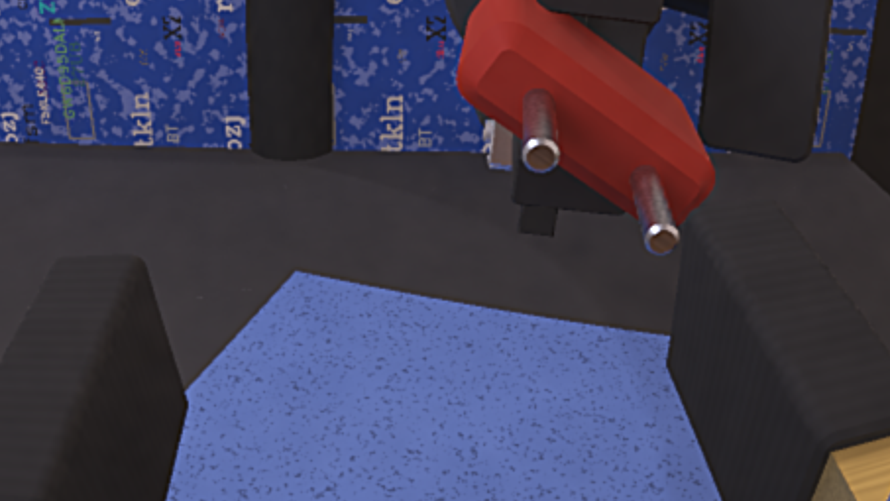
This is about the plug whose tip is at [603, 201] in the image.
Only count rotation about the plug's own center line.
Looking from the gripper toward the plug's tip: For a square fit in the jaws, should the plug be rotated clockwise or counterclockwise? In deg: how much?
Clockwise, 30°

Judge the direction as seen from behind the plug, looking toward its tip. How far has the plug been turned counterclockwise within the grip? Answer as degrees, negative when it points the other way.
30

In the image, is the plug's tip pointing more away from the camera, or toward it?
Toward
